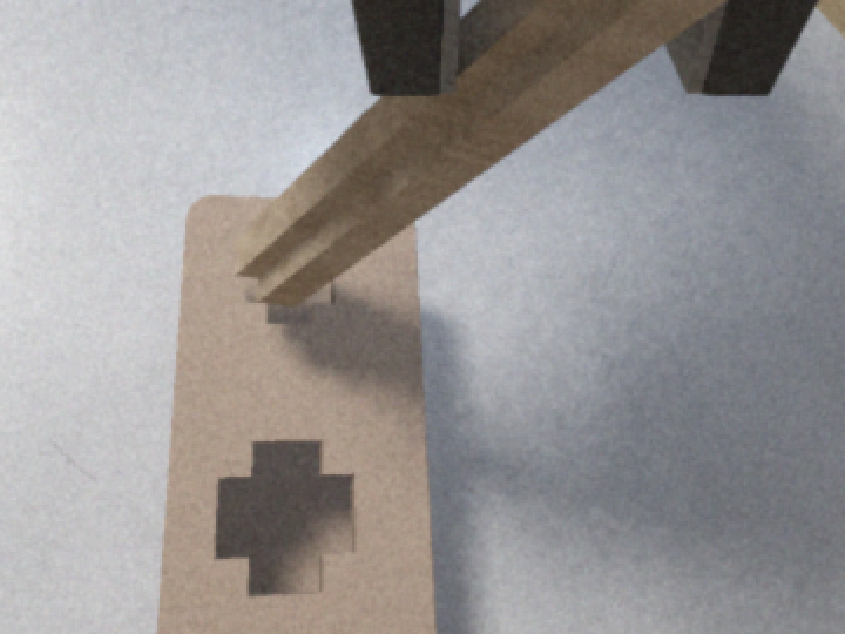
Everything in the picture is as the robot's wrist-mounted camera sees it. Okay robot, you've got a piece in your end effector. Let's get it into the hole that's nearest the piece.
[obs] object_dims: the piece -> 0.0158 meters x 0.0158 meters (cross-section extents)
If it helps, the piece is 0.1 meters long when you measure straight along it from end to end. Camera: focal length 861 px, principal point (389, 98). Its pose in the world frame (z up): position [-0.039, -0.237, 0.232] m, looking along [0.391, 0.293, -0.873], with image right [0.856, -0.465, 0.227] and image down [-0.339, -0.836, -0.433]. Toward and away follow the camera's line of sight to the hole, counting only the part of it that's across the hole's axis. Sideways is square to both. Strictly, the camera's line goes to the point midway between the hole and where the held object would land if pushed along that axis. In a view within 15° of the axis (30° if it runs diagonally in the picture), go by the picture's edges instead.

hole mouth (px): (290, 279)
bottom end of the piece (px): (277, 262)
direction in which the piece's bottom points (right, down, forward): [-0.49, 0.47, 0.73]
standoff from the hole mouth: 19.5 mm
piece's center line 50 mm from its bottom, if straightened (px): (321, 159)
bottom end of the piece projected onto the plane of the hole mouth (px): (266, 288)
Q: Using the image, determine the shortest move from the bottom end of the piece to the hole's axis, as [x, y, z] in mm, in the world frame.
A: [5.1, -0.5, 0.0]
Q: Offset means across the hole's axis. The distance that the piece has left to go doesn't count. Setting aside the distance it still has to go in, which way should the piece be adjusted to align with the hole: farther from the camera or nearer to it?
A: Farther
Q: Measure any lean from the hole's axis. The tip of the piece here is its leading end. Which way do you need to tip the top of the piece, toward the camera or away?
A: toward
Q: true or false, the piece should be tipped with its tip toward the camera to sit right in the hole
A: false
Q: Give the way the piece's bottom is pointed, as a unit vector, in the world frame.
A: [-0.29, 0.05, -0.95]
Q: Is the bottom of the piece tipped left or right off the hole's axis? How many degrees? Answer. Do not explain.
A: left, 13°
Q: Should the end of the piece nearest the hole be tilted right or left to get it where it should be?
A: right
